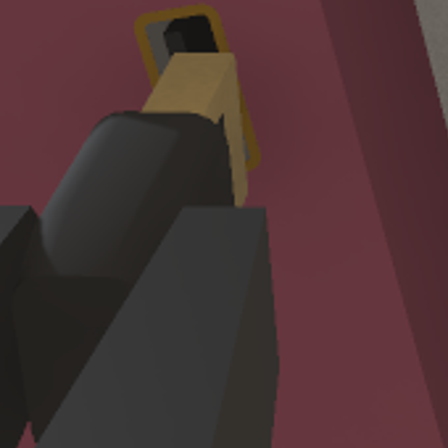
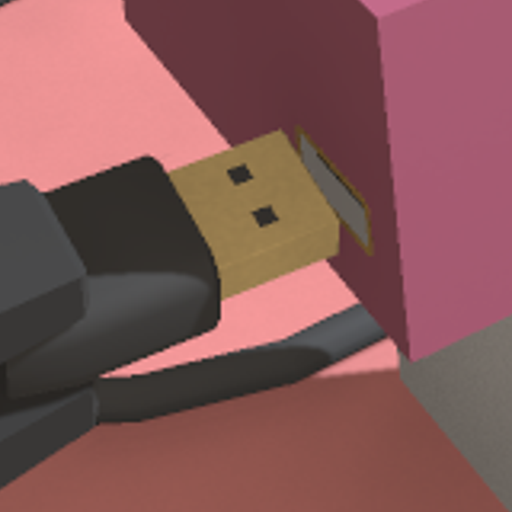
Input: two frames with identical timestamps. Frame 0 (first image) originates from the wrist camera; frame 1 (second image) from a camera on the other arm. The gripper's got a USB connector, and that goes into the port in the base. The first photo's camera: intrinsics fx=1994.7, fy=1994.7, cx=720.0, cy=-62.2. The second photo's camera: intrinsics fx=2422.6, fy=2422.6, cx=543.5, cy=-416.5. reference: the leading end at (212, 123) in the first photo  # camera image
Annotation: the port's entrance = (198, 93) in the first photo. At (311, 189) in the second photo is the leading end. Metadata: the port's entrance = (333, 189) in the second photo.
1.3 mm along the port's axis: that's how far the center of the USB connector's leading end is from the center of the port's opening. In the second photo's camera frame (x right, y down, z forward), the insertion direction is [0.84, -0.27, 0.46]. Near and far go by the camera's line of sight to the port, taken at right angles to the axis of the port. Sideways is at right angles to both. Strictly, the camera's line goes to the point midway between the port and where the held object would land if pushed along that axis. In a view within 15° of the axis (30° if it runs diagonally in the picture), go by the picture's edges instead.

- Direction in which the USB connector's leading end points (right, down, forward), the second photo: [0.86, -0.24, 0.45]
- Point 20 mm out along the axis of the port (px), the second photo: (125, 280)
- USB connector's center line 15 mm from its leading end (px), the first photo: (158, 231)
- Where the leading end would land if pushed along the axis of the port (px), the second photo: (323, 184)
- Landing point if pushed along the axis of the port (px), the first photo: (216, 115)
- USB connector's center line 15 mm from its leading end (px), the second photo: (153, 251)

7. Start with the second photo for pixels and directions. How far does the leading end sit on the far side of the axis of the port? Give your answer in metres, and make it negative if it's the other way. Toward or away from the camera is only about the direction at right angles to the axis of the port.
0.0020

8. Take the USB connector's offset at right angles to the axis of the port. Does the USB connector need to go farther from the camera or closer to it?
Closer to the camera, by 2.0 mm.
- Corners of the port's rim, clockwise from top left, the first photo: (143, 23), (207, 13), (251, 160), (189, 170)

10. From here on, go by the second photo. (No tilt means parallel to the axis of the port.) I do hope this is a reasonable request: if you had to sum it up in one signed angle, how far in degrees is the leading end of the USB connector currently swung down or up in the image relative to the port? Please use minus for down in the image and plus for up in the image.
-2°

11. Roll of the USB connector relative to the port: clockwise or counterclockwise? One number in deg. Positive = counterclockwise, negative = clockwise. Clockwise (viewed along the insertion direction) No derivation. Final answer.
-11

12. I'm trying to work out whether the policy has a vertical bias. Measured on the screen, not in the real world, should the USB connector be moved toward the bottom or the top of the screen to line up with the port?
Bottom

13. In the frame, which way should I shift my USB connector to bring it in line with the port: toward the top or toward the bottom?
bottom
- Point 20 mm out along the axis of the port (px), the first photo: (125, 228)
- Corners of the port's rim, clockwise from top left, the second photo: (299, 131), (364, 205), (369, 249), (304, 173)
